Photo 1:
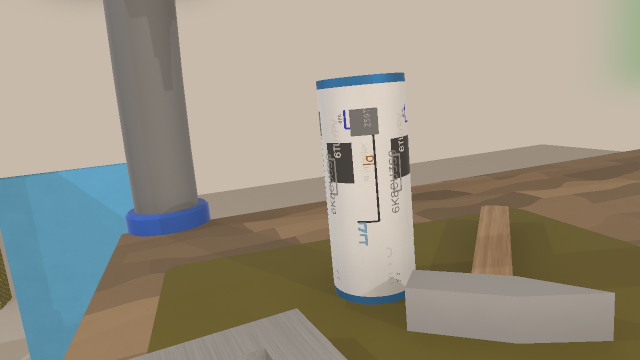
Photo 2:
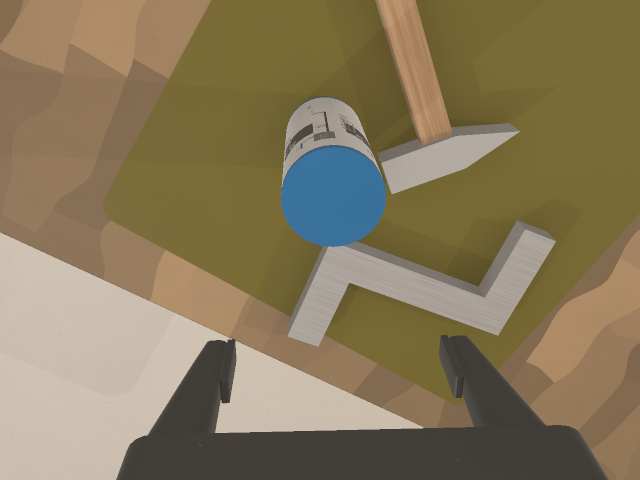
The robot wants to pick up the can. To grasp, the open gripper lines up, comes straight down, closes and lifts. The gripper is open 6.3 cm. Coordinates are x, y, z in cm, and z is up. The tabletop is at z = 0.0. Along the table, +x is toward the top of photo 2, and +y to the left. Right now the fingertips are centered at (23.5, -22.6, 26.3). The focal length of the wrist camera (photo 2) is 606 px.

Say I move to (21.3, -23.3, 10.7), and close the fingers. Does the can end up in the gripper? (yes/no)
no

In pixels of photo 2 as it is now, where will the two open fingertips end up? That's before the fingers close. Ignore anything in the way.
(276, 222) and (388, 220)

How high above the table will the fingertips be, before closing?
10.7 cm

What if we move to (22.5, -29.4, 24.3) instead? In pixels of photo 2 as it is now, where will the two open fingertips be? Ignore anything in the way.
(436, 337) and (614, 333)

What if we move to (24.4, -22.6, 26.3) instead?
(234, 323) and (441, 319)
